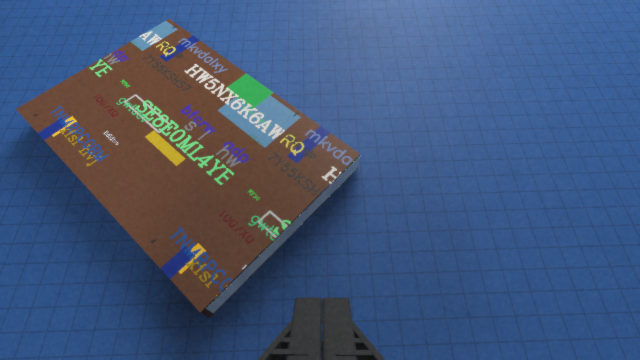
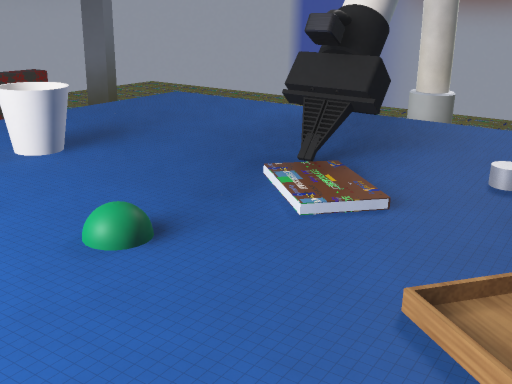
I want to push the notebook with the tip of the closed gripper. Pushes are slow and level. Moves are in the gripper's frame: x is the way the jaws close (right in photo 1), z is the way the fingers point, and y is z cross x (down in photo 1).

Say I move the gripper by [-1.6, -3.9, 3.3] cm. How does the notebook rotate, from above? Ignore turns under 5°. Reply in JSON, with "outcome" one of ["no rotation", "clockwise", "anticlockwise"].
{"outcome": "anticlockwise"}
